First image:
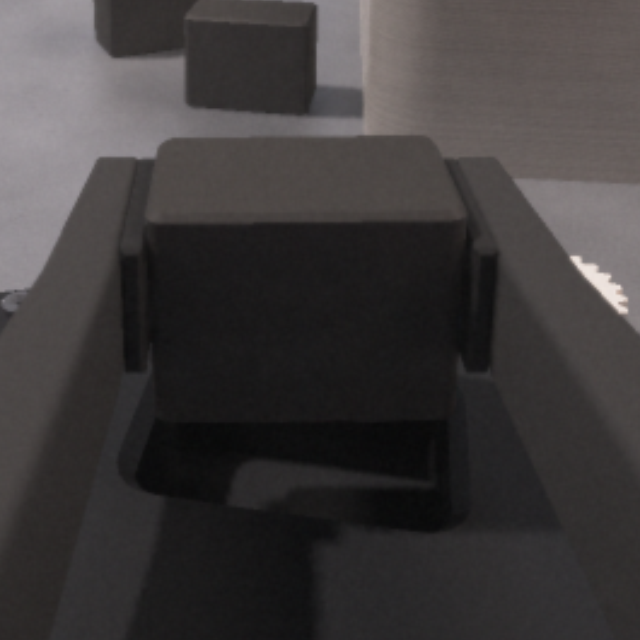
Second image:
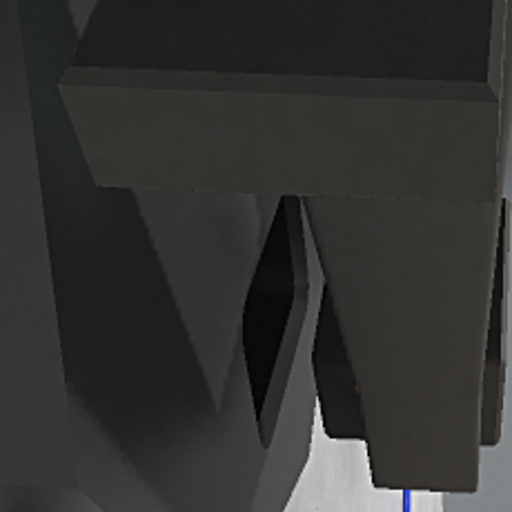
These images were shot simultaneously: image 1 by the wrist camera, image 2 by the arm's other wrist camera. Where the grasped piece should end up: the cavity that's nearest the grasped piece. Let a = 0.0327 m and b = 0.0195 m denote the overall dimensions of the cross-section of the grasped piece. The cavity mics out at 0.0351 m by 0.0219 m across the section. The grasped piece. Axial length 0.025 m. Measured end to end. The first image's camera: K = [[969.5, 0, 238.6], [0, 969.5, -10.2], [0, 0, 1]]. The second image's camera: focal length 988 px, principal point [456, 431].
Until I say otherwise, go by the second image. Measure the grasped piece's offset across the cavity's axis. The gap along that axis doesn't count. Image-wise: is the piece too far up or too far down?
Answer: Too far down
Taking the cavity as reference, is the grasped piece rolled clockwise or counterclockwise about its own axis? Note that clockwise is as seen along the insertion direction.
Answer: Counterclockwise
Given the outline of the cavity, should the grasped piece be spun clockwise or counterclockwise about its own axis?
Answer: Clockwise
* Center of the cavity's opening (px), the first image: [298, 426]
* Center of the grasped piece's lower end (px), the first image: [300, 367]
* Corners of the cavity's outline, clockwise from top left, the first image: [174, 351], [447, 382], [453, 521], [127, 476]
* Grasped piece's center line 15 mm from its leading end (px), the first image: [300, 253]
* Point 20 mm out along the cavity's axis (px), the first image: [301, 277]
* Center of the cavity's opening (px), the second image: [280, 306]
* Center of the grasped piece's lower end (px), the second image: [332, 313]
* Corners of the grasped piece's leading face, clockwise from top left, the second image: [339, 192], [349, 277], [324, 436], [311, 357]
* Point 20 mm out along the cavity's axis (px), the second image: [418, 312]
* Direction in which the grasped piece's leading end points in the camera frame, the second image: [-1.00, -0.05, 0.02]
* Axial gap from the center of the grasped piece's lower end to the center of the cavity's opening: 7 mm
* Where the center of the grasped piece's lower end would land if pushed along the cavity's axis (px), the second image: [281, 310]
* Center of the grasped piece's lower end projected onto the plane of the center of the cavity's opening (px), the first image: [298, 421]
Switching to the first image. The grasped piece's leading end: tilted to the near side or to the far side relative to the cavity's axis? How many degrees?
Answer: 0 deg
